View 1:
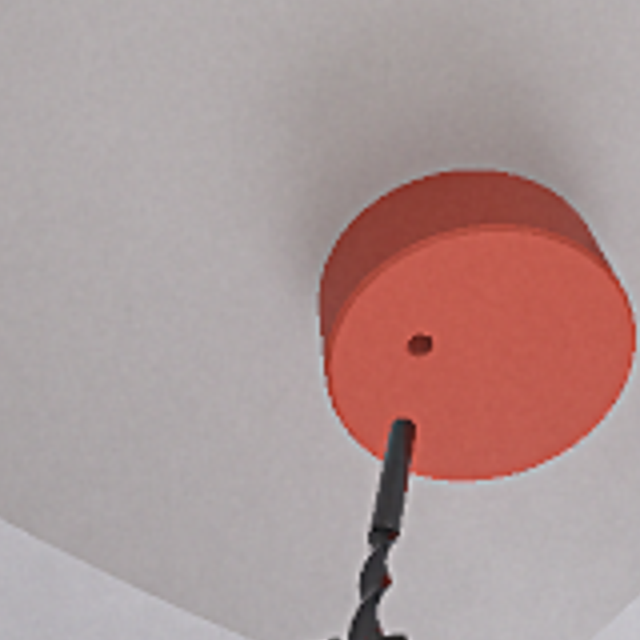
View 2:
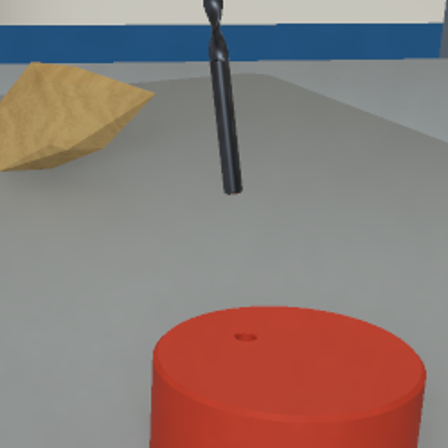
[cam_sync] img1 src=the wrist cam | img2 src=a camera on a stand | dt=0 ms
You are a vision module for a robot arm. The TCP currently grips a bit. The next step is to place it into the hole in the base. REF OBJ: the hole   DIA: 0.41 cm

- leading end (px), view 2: (233, 193)
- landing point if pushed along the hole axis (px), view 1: (383, 325)
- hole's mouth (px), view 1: (420, 345)
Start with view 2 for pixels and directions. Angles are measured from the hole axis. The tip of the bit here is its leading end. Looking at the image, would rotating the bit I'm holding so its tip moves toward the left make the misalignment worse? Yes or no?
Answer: No
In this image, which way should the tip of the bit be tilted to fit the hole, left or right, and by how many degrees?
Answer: Left, 10 degrees
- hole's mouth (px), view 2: (245, 336)
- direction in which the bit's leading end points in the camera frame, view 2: [0.12, 0.96, 0.26]
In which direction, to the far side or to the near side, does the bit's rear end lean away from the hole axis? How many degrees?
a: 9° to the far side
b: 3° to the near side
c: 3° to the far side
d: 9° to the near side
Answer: a
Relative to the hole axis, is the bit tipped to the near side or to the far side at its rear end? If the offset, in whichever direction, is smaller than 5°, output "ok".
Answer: far side
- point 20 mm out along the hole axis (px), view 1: (437, 417)
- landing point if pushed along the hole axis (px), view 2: (226, 323)
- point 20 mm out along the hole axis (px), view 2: (251, 240)
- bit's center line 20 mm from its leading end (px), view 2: (222, 88)
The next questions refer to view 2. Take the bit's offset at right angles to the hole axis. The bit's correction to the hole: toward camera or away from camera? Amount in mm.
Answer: Toward camera, 6 mm.
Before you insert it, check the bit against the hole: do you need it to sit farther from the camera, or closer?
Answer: Closer
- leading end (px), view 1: (403, 427)
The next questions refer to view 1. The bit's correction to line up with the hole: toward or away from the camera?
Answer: Away
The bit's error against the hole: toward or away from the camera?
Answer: Toward
